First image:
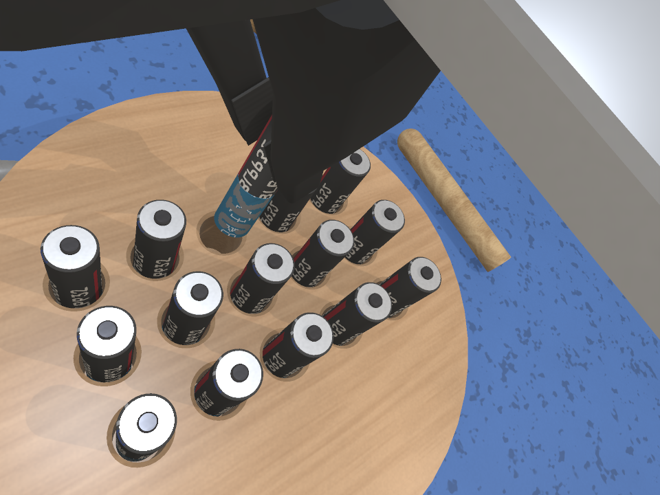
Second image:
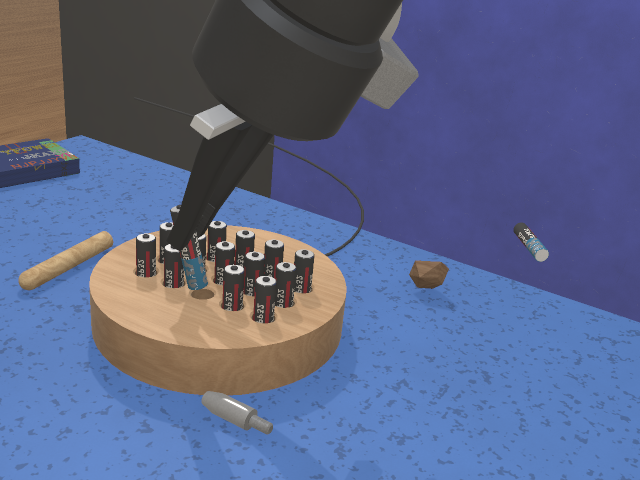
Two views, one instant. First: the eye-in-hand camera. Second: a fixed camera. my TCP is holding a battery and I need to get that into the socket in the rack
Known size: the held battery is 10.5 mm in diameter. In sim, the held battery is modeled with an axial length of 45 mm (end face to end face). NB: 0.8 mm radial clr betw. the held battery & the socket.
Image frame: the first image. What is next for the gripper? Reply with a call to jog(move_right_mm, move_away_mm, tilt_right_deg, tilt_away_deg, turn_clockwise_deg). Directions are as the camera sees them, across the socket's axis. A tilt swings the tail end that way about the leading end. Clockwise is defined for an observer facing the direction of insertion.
jog(-1.3, -2.3, -5, -12, 0)
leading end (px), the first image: (231, 222)
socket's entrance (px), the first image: (222, 232)
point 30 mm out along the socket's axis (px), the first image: (247, 174)
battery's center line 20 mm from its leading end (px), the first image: (261, 176)
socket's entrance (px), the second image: (202, 292)
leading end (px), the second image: (198, 285)
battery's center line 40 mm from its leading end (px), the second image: (181, 215)
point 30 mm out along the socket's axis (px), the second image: (204, 241)
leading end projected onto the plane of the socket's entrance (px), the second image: (198, 291)
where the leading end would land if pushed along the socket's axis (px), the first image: (229, 228)
